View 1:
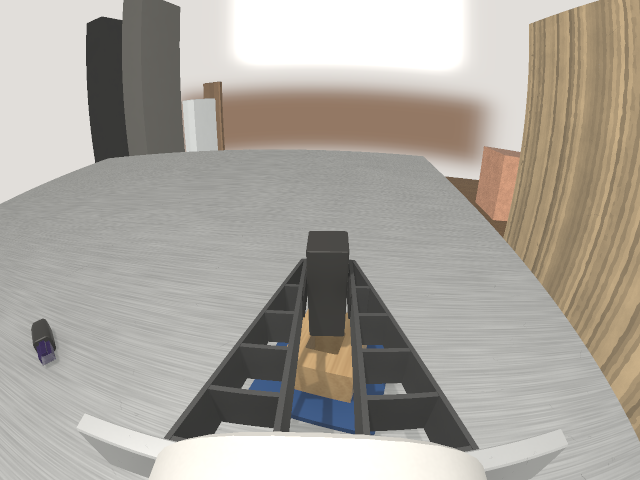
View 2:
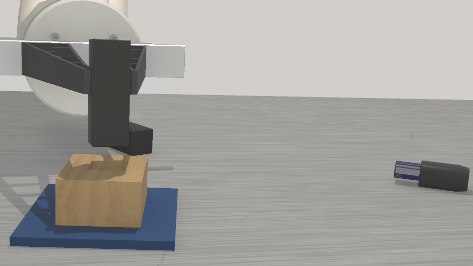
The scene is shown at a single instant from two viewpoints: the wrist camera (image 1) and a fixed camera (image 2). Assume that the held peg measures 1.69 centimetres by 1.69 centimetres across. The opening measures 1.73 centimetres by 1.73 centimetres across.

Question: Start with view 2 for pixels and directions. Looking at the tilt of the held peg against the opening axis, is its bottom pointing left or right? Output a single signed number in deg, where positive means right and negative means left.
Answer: 0
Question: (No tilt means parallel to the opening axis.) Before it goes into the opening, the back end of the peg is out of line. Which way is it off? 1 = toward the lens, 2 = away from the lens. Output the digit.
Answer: 2
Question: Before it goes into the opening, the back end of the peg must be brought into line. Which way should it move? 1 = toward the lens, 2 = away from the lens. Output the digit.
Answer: 1
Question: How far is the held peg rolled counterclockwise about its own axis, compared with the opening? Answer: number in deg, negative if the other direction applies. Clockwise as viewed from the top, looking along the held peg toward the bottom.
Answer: 15
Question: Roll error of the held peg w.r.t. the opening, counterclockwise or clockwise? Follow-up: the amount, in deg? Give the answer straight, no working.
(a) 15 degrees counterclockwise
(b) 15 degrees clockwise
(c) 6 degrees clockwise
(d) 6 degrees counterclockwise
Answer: a
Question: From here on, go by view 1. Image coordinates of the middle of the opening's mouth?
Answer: (326, 340)
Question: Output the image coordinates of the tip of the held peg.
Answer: (327, 324)
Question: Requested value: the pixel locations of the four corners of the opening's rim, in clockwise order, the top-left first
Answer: (315, 326), (346, 332), (337, 355), (304, 347)
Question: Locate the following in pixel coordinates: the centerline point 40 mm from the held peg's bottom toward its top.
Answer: (327, 258)
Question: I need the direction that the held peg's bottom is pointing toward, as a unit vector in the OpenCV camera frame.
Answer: [0.01, 0.86, 0.51]
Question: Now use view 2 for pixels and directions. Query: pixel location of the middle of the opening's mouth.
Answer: (107, 165)
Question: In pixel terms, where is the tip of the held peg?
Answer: (107, 144)
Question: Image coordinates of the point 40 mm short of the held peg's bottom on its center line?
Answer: (109, 58)
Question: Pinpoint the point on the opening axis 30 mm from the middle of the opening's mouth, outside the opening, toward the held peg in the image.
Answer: (109, 103)
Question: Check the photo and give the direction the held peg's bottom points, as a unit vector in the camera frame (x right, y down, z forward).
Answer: [-0.04, 0.99, 0.12]
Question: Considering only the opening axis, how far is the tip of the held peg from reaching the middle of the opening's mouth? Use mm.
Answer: 11 mm
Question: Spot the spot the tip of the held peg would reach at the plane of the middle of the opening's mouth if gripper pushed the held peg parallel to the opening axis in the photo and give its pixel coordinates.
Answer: (107, 166)
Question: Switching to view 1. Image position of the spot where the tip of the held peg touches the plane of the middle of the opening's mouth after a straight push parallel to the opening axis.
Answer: (326, 339)
